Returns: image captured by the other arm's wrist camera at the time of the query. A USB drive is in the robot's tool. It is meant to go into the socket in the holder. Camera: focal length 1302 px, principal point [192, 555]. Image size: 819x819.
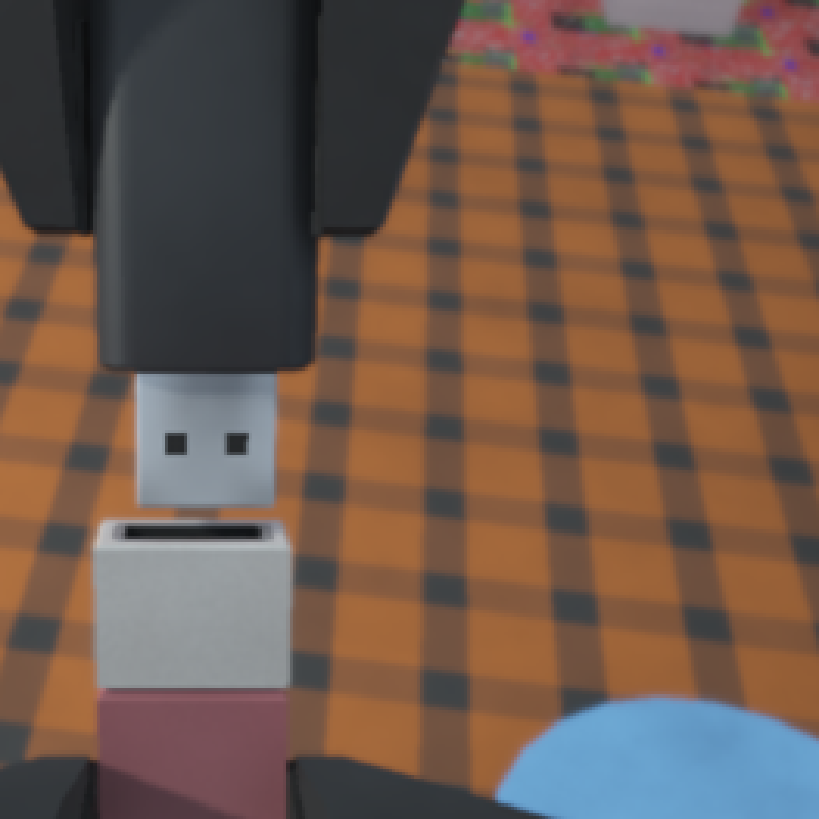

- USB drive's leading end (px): [206, 502]
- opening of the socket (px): [192, 532]
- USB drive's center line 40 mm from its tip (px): [206, 19]
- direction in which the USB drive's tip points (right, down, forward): [0.00, 0.96, 0.26]
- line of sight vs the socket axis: 76°
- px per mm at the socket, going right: 11.2
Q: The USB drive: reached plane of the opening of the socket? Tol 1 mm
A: no
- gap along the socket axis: 3 mm
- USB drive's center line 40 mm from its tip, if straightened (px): [207, 19]
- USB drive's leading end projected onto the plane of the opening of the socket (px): [206, 532]
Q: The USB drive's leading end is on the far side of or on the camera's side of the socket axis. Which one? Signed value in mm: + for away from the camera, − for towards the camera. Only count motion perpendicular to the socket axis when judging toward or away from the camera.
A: 0
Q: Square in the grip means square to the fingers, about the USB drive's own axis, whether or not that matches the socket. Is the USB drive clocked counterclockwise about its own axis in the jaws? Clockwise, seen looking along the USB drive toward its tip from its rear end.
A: yes
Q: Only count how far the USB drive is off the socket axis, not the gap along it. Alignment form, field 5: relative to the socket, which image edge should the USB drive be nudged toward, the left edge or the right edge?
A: Left edge
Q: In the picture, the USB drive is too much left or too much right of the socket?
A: Too much right
